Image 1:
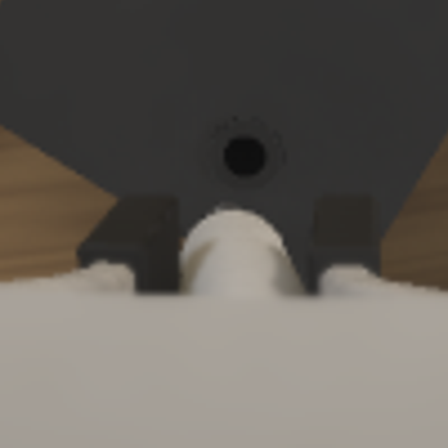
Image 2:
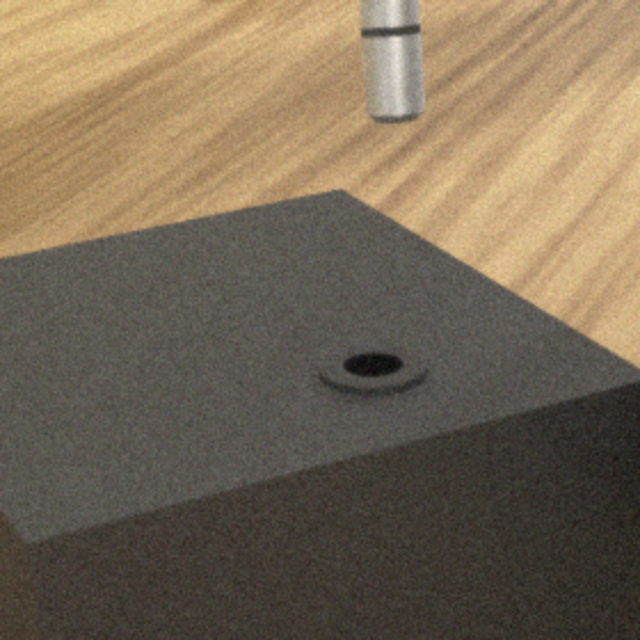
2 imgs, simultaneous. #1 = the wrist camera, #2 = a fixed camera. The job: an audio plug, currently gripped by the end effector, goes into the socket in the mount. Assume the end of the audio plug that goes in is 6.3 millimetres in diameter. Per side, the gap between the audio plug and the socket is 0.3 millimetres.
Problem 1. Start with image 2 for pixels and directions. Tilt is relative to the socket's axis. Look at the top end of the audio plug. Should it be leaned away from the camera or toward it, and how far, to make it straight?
Toward the camera, 11 degrees
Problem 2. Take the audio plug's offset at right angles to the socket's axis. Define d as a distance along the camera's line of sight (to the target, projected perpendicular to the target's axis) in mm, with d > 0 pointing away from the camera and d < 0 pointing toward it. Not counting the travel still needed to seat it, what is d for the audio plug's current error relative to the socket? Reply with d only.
-1.6
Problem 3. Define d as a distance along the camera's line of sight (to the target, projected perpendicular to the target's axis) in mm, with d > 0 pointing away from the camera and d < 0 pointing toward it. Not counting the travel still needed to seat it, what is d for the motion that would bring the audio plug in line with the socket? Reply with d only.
1.6
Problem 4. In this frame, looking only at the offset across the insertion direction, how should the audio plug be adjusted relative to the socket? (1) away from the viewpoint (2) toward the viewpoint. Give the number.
1
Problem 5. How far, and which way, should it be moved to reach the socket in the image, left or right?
3.3 mm left
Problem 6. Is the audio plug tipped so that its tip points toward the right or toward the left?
Its tip points toward the right.
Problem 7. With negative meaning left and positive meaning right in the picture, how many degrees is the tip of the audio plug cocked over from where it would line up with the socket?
2°
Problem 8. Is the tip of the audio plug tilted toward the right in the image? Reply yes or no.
yes
